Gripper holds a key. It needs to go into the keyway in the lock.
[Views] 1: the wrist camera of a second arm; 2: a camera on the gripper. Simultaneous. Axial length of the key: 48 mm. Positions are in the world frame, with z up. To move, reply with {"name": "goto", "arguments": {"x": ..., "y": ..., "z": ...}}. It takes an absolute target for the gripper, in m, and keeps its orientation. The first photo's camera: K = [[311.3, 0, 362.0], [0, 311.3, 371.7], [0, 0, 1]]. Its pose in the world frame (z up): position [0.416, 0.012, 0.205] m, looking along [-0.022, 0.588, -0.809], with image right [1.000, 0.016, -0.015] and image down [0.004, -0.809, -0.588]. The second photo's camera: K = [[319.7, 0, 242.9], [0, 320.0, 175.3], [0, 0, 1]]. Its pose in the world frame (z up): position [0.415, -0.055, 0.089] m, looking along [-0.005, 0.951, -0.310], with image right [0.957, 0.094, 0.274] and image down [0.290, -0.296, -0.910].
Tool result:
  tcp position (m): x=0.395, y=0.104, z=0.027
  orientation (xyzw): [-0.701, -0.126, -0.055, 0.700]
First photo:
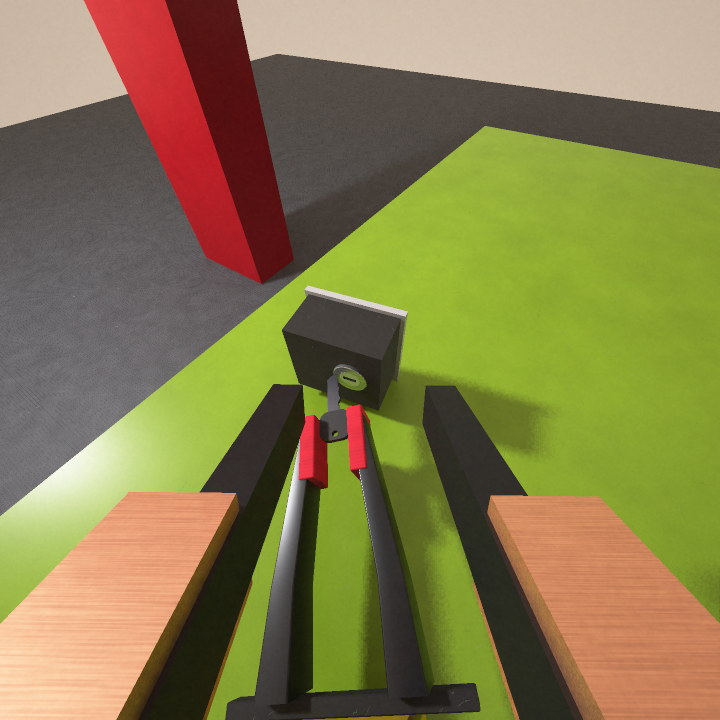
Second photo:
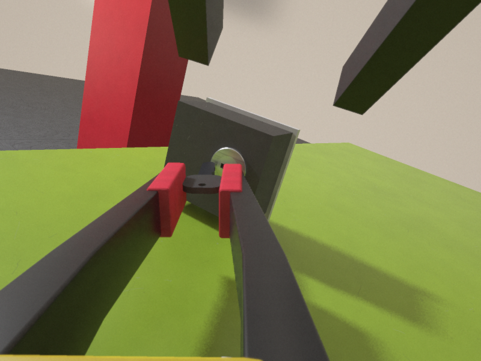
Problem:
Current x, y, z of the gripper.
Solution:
x=0.395, y=0.104, z=0.027

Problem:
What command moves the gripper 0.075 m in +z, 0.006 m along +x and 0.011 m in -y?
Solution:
{"name": "goto", "arguments": {"x": 0.401, "y": 0.093, "z": 0.102}}
